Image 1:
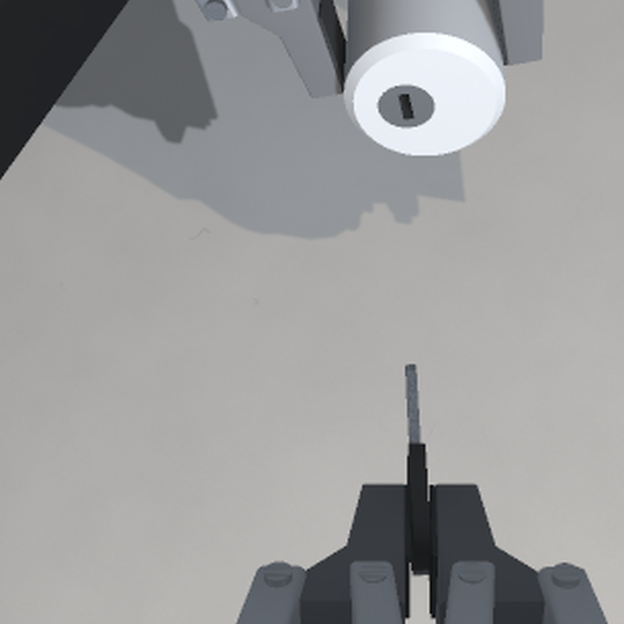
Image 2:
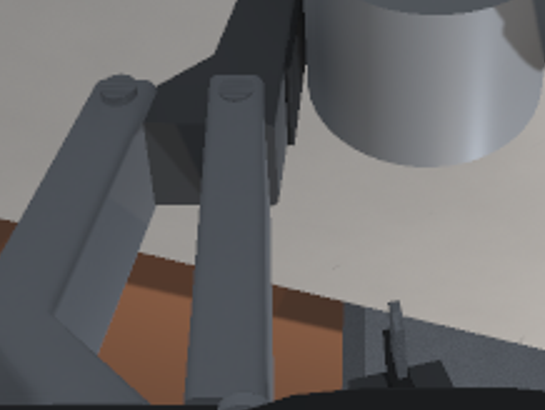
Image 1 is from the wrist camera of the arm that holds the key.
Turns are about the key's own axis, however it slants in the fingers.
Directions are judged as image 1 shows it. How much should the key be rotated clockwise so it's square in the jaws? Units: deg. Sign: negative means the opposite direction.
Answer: 0
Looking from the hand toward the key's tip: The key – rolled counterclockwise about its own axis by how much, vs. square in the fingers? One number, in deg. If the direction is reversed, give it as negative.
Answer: 0
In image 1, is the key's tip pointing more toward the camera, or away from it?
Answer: away
